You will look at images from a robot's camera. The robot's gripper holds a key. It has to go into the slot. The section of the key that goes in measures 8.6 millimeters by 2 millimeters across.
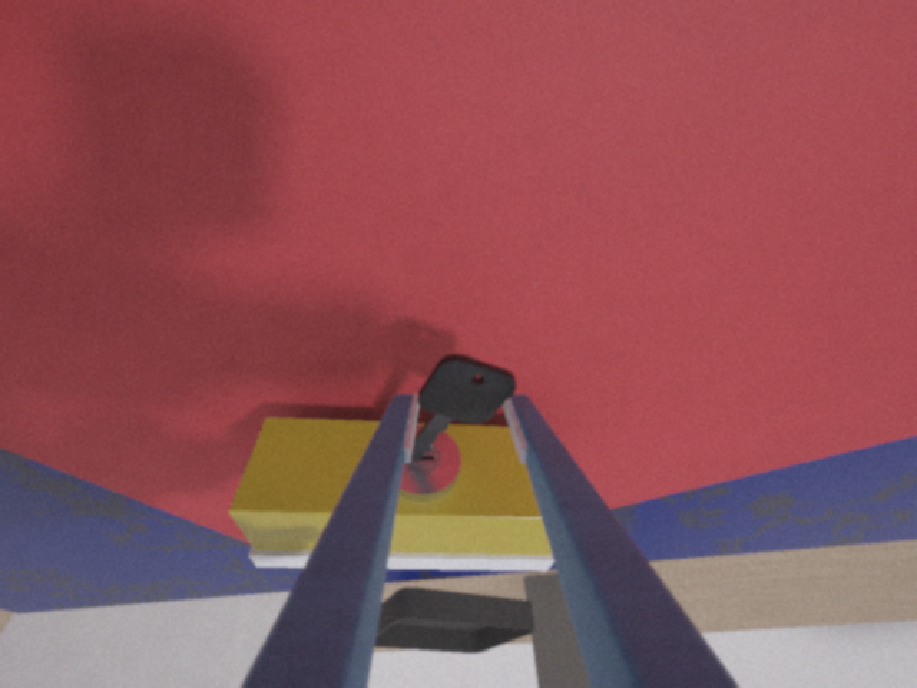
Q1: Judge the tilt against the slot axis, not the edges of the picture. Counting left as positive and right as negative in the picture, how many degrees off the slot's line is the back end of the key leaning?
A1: -20.7°
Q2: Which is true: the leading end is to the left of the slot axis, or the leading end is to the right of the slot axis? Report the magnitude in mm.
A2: Left, 3.6 mm
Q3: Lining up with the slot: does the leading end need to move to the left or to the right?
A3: Right
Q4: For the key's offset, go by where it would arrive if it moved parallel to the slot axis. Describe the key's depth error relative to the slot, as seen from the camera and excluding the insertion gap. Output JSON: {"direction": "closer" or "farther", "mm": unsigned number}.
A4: {"direction": "closer", "mm": 1.5}
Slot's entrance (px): (422, 457)
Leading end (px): (413, 457)
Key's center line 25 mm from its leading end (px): (440, 423)
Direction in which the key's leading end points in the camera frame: [-0.44, 0.64, 0.63]
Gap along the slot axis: 2.1 mm
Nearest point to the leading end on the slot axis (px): (422, 454)
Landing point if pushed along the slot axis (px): (413, 460)
